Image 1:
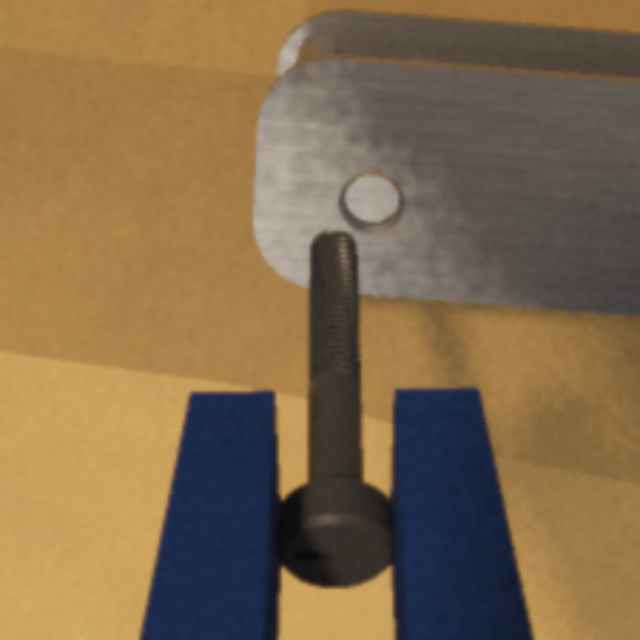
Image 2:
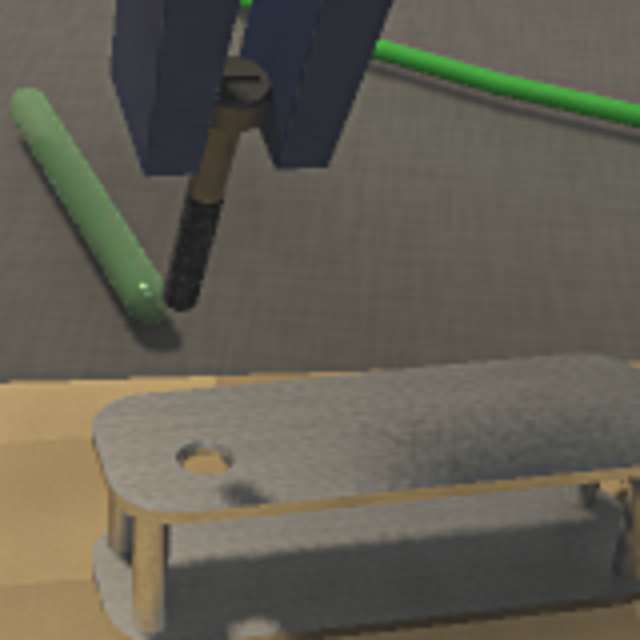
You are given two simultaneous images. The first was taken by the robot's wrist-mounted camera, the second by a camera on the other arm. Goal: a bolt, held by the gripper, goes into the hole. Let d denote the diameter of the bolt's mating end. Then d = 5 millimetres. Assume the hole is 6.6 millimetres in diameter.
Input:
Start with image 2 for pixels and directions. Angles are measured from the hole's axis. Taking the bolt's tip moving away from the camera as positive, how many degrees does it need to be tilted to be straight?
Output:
-16°
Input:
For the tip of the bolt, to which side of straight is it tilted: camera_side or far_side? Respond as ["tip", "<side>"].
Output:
["tip", "far_side"]
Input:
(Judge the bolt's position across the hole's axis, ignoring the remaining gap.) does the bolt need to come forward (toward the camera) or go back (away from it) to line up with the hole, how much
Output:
forward, 3.4 mm
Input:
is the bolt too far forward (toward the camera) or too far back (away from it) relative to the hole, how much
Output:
too far back, 3.4 mm
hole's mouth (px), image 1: (371, 203)
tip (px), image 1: (333, 246)
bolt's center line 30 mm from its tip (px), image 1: (335, 488)
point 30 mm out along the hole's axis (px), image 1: (362, 320)
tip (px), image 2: (179, 299)
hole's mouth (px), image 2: (205, 457)
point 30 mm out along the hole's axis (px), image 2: (215, 263)
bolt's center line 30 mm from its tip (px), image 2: (222, 122)
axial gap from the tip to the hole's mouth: 22.7 mm
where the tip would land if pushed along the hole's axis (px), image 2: (173, 442)
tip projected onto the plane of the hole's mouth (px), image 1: (344, 167)
